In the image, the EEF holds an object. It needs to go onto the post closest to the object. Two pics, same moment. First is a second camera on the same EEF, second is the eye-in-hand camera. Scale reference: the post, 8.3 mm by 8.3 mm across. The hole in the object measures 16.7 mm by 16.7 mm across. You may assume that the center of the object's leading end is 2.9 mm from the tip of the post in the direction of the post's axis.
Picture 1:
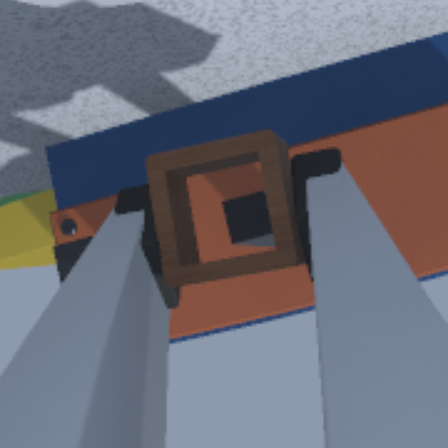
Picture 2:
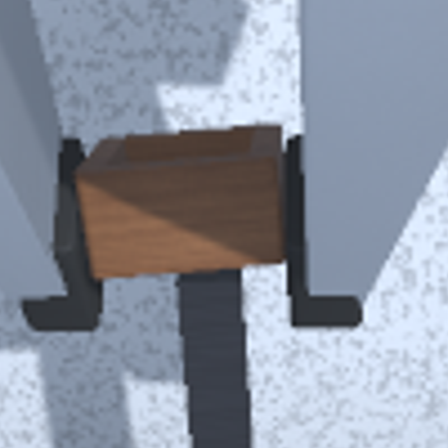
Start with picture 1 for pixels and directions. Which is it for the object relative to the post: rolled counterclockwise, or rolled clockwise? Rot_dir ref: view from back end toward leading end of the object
clockwise
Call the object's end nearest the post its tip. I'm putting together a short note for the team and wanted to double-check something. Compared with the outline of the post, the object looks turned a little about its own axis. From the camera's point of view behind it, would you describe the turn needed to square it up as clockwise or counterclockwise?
Counterclockwise
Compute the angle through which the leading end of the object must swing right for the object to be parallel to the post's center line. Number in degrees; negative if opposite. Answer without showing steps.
-3
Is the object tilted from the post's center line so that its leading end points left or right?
right
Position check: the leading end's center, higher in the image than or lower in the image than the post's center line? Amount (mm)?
higher, 0.7 mm
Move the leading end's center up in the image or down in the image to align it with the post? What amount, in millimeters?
down, 0.7 mm
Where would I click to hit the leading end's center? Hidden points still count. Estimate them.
[236, 212]
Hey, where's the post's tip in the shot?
[247, 217]
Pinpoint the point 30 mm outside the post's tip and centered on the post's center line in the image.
[212, 207]
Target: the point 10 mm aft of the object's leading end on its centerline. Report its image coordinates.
[222, 210]
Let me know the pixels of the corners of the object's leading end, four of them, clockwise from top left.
[167, 163], [286, 138], [309, 263], [187, 285]
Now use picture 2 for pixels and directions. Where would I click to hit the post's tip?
[209, 272]
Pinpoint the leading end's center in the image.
[196, 247]
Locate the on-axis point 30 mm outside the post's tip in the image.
[189, 13]
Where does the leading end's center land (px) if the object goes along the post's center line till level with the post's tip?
[198, 270]
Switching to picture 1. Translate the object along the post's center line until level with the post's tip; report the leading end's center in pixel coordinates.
[239, 213]
